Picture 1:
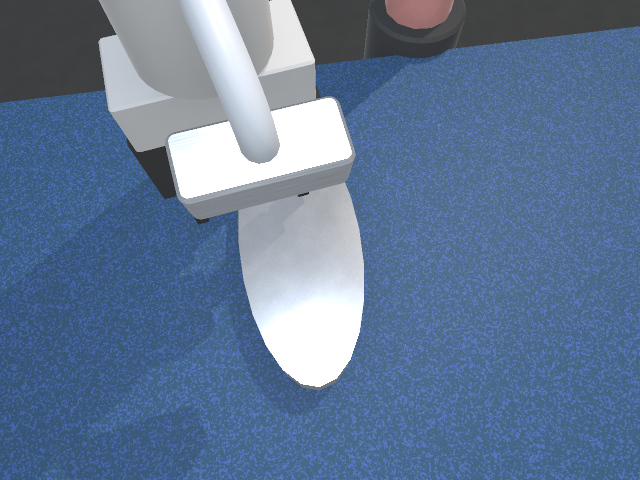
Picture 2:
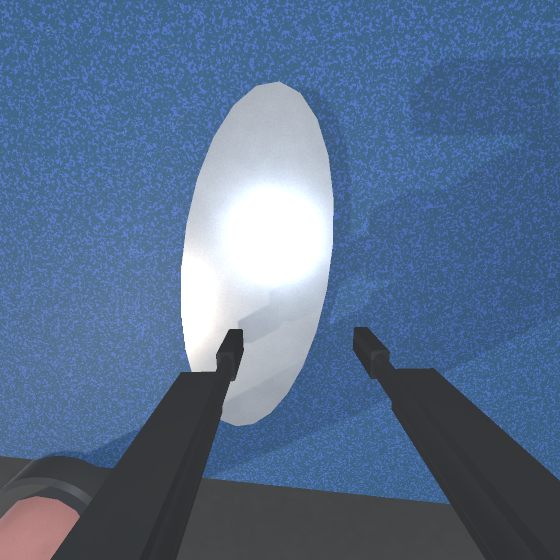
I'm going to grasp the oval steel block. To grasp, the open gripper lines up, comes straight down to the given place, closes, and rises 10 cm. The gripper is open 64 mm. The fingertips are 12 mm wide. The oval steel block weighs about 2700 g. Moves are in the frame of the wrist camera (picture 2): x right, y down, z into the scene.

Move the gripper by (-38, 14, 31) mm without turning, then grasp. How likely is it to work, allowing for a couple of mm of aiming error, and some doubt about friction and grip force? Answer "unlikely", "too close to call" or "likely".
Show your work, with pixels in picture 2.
Open fingertips: (197, 348) and (286, 347)
Their height above the table: 5 mm
Way in: a finger hits the oval steel block at (289, 372).
Answer: unlikely

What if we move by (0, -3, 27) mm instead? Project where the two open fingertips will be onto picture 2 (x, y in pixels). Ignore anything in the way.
(249, 326) and (341, 325)
